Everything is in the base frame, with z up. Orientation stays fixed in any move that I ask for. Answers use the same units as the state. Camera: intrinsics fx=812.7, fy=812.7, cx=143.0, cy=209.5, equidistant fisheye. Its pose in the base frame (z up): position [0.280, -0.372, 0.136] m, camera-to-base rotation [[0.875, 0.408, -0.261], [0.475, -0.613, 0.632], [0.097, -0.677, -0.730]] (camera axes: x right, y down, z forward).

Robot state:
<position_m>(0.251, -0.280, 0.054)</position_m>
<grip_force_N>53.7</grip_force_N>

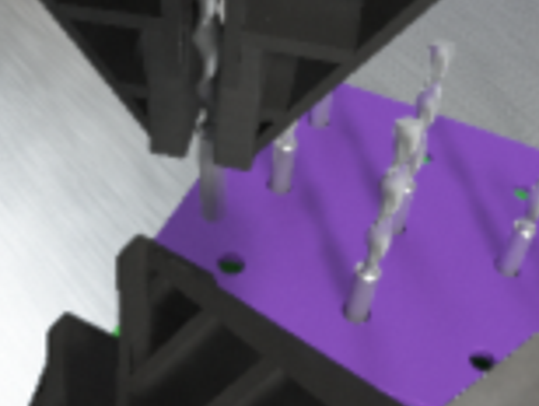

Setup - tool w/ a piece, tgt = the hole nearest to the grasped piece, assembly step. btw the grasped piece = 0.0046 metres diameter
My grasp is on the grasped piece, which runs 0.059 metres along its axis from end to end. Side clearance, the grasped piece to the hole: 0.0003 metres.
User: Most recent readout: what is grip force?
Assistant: 53.7 N
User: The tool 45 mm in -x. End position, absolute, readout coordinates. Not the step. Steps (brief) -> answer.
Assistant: Now at (0.251, -0.280, 0.054)
Move by (-0.045, 0.000, 0.000)
x: 0.251 - 0.045 = 0.206
y: -0.280 + 0.000 = -0.280
z: 0.054 + 0.000 = 0.054
Answer: (0.206, -0.280, 0.054)
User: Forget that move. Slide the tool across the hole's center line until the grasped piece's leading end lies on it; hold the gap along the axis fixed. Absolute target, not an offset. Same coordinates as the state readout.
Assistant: (0.255, -0.279, 0.054)
